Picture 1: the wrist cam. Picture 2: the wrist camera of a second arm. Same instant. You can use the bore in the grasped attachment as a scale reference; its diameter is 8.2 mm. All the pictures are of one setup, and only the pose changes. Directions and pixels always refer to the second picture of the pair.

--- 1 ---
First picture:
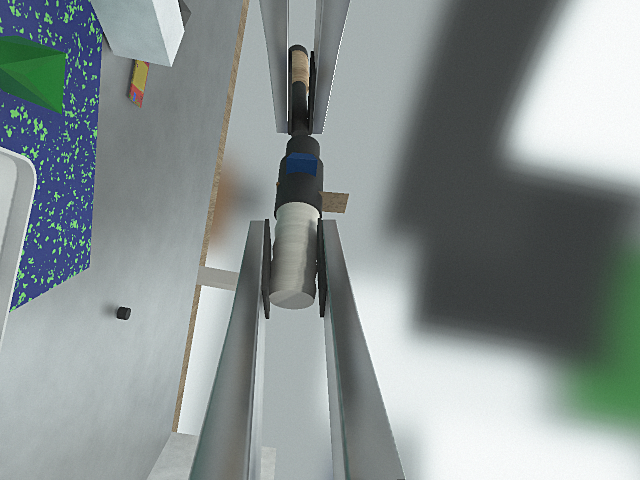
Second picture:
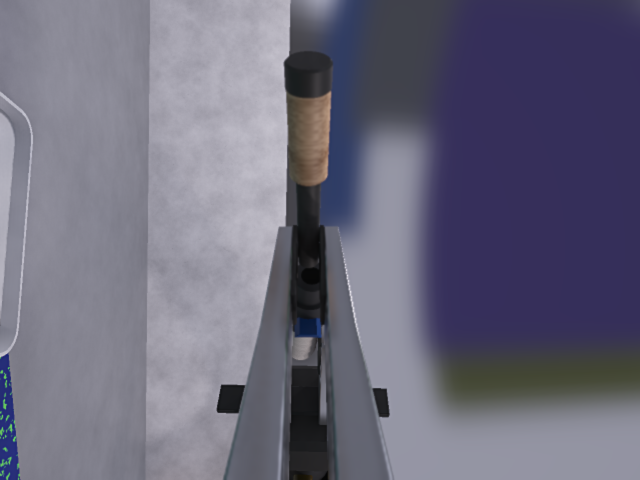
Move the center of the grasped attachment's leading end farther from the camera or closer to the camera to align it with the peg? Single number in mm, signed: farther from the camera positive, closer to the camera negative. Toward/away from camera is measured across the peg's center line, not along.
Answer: 1
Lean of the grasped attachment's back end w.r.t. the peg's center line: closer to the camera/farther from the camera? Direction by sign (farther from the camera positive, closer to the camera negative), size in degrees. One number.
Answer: 5
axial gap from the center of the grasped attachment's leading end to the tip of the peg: 8 mm

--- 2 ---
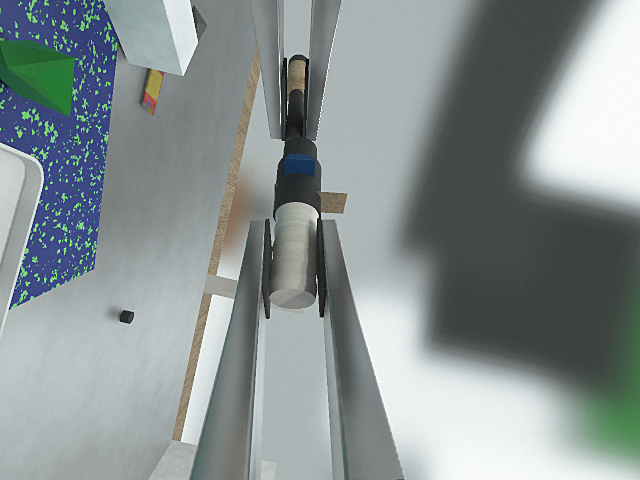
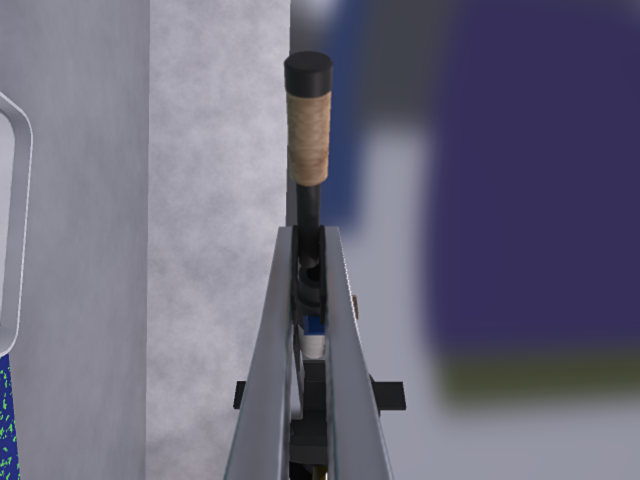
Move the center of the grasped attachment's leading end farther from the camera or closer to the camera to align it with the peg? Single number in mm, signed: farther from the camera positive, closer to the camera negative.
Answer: 1
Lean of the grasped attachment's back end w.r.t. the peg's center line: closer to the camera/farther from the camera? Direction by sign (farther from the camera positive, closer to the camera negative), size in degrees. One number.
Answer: 5
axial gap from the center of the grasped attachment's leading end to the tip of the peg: 6 mm

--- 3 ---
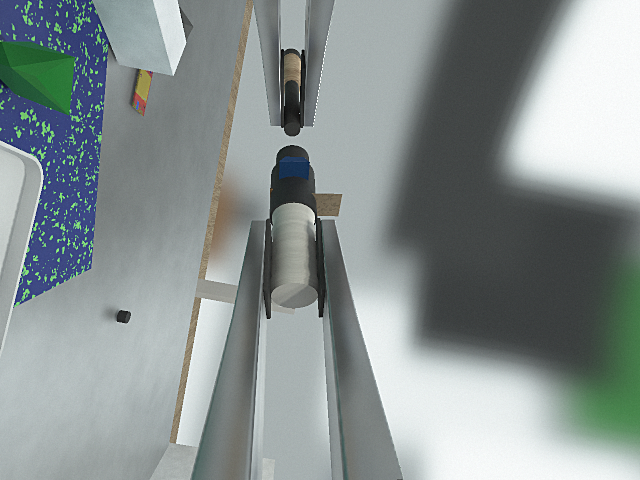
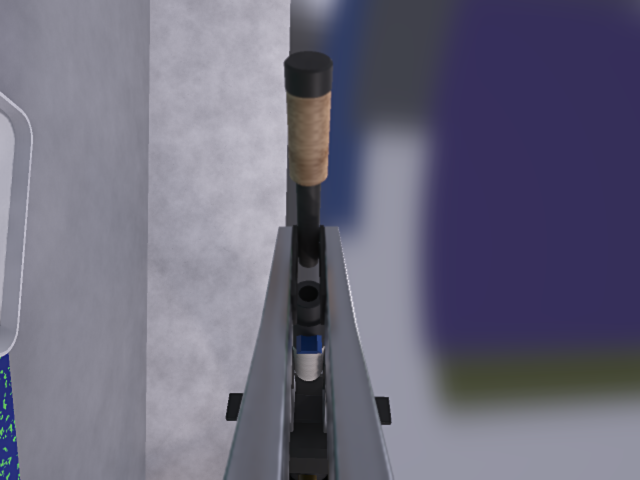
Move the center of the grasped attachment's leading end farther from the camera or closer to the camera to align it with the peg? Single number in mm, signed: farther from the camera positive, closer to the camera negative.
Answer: 0
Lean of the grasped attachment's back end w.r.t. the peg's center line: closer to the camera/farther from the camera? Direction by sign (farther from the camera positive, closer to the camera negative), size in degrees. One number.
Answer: 0
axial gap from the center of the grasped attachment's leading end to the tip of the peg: 21 mm

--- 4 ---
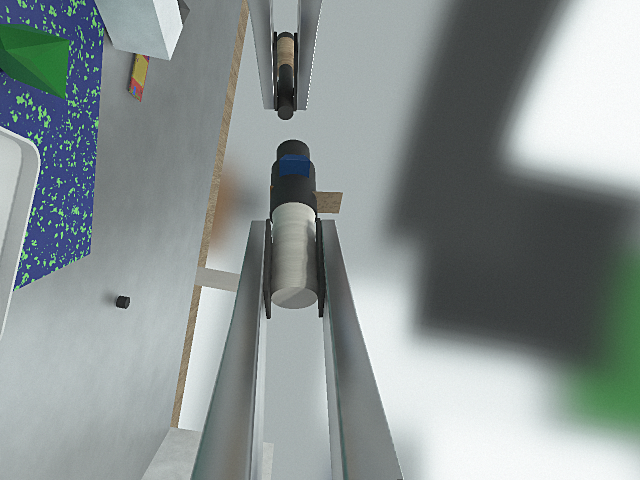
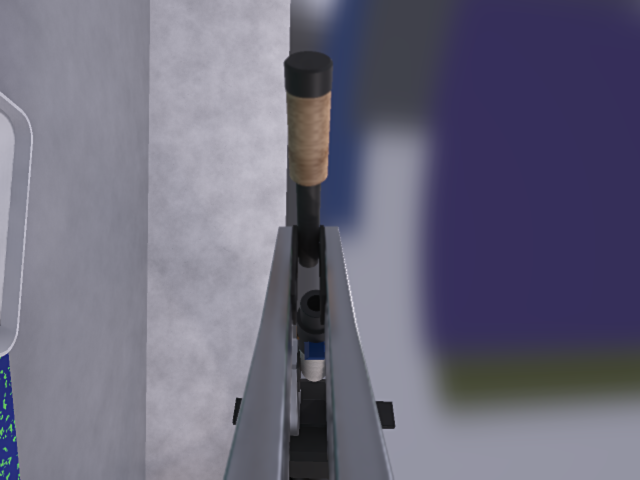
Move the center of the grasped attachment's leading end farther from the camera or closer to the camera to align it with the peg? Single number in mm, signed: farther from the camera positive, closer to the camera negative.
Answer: 0
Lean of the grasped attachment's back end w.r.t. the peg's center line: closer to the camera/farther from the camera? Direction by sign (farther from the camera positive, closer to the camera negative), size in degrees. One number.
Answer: 2
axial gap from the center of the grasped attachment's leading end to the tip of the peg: 29 mm
